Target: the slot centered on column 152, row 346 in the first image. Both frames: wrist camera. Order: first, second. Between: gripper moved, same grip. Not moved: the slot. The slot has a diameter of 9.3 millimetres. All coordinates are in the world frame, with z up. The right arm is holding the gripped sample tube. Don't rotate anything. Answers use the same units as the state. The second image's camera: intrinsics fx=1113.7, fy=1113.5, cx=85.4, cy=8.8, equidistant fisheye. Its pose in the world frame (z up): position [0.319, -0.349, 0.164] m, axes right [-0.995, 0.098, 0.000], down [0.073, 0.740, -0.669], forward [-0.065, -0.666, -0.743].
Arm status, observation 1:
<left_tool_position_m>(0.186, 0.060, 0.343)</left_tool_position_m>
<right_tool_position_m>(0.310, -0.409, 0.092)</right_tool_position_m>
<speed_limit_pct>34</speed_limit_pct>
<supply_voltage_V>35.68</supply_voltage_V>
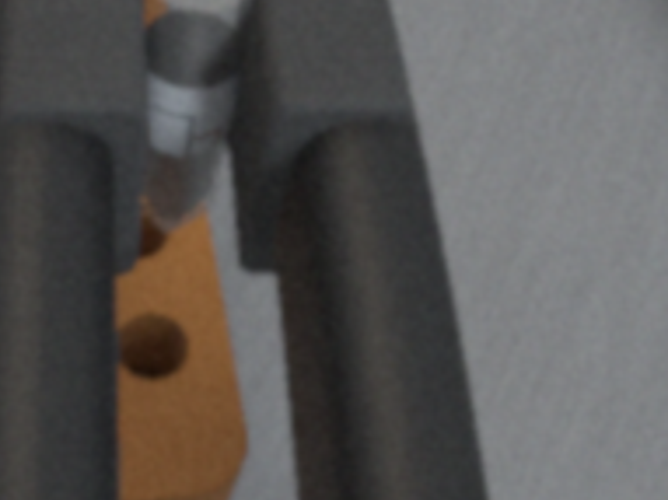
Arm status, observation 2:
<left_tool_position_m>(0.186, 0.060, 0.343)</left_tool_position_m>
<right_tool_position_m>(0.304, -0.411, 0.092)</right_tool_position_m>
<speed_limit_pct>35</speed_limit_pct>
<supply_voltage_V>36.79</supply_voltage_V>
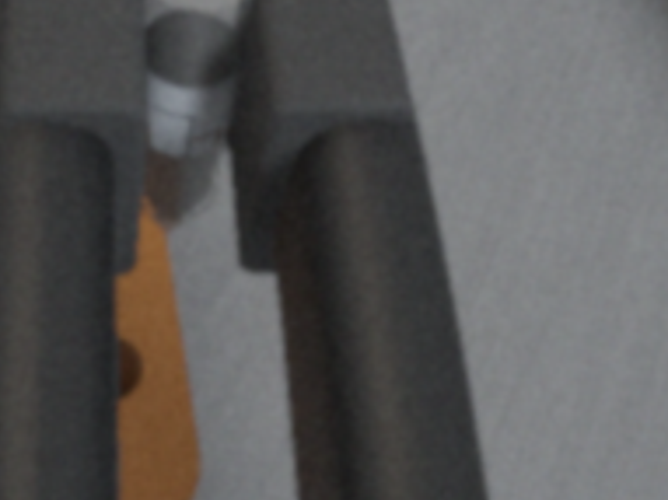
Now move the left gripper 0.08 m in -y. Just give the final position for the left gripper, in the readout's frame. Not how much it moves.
(0.186, -0.020, 0.343)
